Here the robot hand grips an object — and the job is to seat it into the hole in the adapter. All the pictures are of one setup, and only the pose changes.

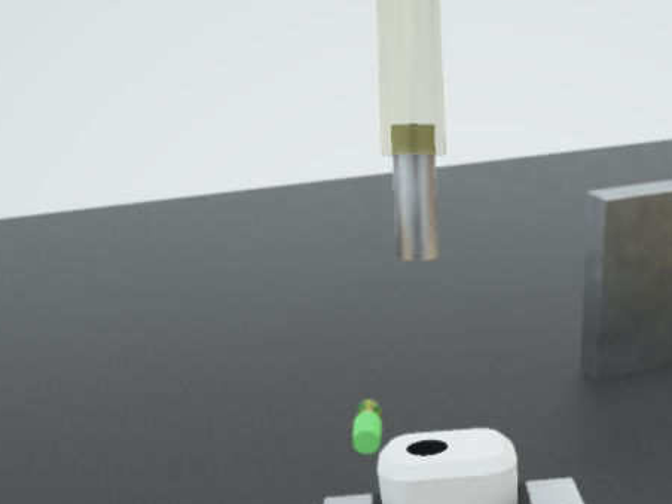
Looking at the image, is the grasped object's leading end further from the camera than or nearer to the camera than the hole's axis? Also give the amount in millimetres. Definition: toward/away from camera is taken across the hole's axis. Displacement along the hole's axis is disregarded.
3.7 mm nearer

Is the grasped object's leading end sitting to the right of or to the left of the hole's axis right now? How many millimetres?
0.9 mm right
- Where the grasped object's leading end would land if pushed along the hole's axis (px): (435, 457)

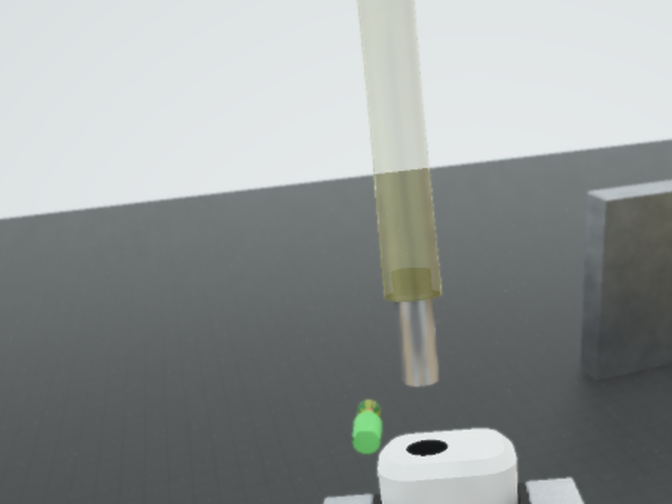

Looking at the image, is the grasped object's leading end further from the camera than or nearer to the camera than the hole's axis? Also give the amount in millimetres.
0.0 mm

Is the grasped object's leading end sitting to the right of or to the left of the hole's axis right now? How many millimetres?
0.0 mm
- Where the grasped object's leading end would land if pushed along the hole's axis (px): (427, 447)

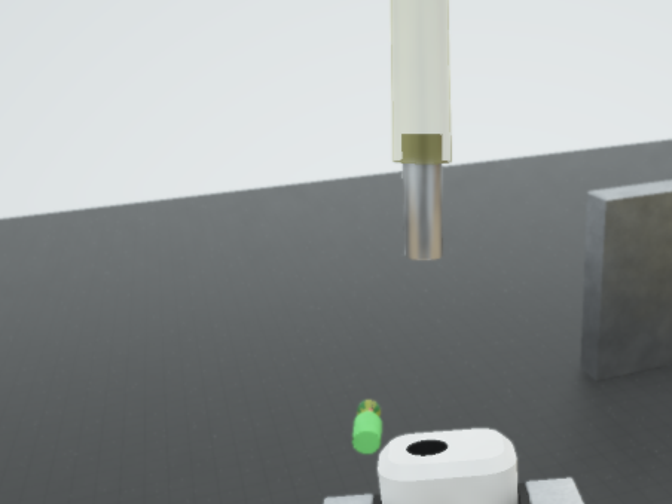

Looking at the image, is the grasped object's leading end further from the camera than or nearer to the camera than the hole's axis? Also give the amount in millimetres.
3.9 mm further

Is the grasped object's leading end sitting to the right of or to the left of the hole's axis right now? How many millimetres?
1.8 mm right
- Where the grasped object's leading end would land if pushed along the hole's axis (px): (438, 436)

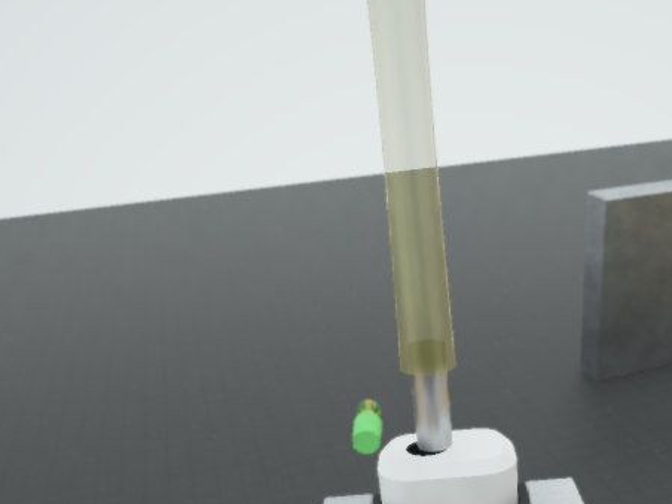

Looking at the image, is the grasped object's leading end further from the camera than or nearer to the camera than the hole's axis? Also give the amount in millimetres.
0.2 mm further

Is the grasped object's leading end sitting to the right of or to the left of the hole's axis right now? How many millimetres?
1.1 mm right
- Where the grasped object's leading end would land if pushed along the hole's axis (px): (435, 446)

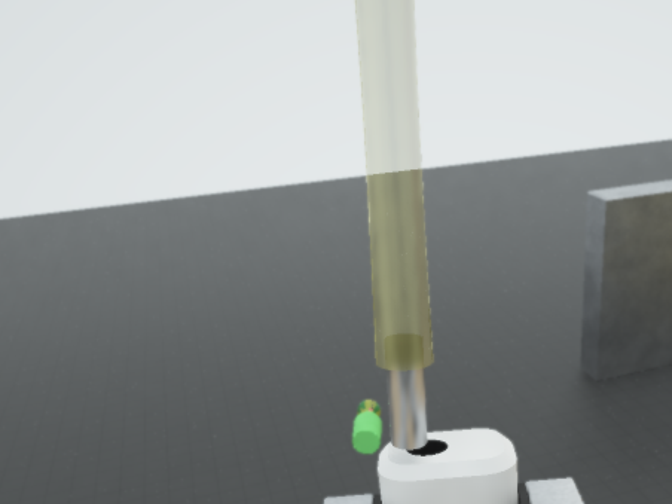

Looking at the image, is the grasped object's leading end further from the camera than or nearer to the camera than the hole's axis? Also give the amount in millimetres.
2.3 mm nearer

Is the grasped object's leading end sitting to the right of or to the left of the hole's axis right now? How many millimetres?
2.3 mm left
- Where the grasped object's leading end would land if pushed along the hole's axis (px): (410, 455)

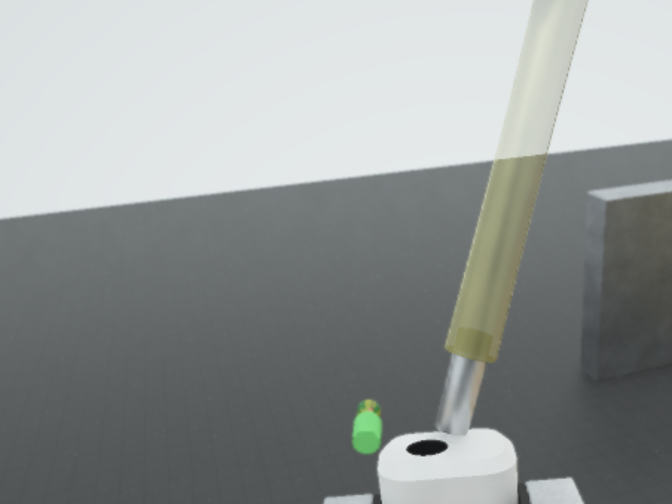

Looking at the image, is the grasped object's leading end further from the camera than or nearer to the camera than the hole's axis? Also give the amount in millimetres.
3.7 mm further

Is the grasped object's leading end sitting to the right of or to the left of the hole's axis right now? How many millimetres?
3.5 mm right
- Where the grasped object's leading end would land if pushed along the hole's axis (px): (451, 435)

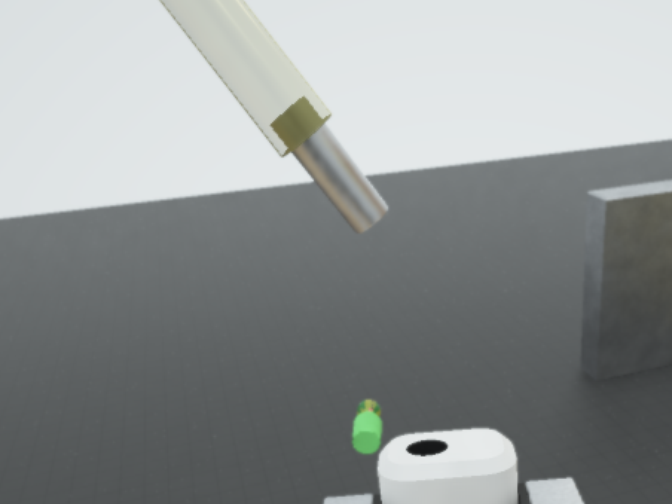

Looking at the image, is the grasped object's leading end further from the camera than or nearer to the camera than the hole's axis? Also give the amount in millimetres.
2.4 mm nearer

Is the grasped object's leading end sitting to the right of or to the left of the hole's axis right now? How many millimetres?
4.0 mm left
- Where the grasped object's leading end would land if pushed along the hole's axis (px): (398, 457)

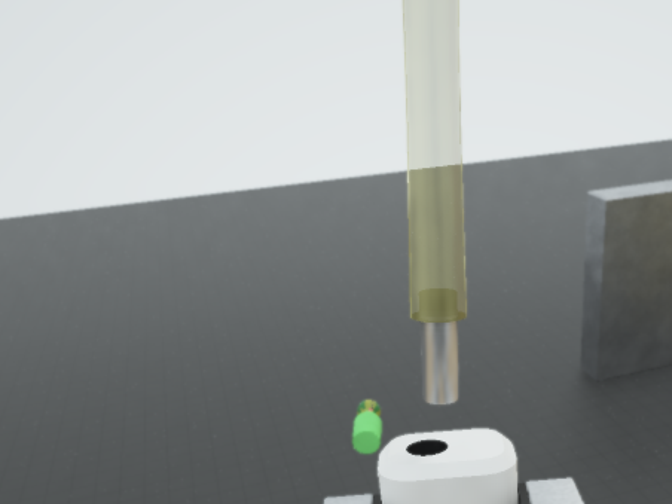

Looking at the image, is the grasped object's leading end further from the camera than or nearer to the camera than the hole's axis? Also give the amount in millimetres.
0.6 mm further

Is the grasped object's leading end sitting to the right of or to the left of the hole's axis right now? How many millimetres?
2.4 mm right
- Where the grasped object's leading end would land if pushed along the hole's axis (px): (444, 444)
